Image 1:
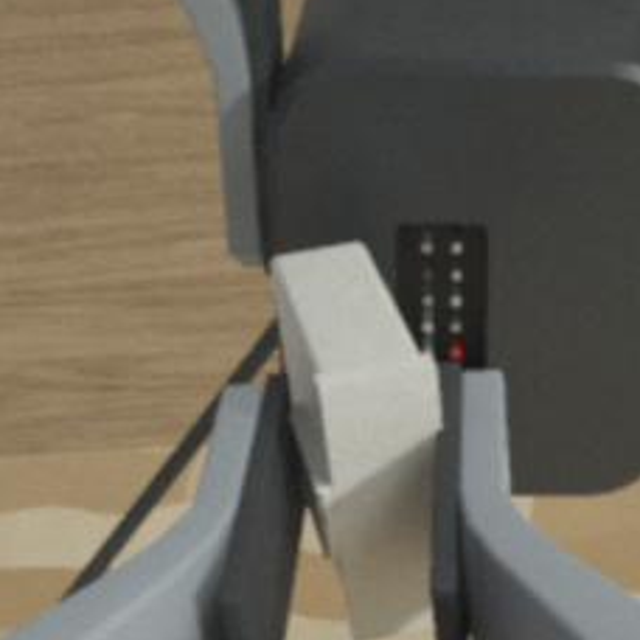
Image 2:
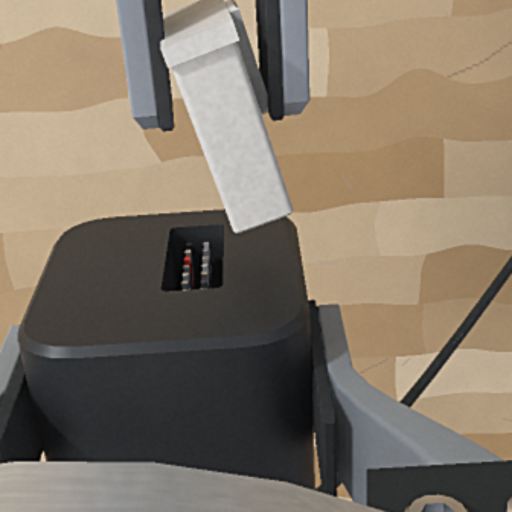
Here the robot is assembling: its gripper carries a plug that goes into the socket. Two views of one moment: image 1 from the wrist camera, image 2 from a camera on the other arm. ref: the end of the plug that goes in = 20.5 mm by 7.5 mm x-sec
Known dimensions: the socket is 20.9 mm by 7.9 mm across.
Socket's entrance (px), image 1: (441, 335)
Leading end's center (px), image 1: (331, 362)
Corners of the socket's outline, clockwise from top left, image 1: (394, 223), (489, 224), (485, 439), (398, 438)
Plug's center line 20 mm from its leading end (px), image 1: (385, 494)
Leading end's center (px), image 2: (256, 196)
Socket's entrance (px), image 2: (194, 255)
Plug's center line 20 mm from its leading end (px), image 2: (200, 39)
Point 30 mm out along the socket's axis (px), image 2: (169, 18)
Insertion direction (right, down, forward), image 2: [0.07, 0.84, 0.54]
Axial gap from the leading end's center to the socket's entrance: 8.5 mm
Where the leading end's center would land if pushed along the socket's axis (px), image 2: (260, 257)
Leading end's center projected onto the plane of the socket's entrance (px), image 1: (338, 314)

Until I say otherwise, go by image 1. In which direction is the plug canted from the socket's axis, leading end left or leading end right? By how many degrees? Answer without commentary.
Left, 15°

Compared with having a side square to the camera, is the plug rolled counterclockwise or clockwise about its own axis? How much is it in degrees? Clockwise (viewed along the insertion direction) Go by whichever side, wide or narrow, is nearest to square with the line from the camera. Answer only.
Clockwise, 13°

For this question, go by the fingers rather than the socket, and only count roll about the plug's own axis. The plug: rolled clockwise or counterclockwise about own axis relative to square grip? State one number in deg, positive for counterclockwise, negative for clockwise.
0

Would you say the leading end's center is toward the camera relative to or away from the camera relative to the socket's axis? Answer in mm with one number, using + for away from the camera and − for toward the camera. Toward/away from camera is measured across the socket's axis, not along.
-1.1

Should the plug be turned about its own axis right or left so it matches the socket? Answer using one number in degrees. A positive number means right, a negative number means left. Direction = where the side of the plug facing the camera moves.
4

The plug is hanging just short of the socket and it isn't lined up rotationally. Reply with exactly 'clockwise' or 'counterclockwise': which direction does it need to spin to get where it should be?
clockwise

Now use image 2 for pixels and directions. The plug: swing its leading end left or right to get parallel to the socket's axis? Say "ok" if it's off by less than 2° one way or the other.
Left

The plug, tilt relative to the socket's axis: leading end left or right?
Right
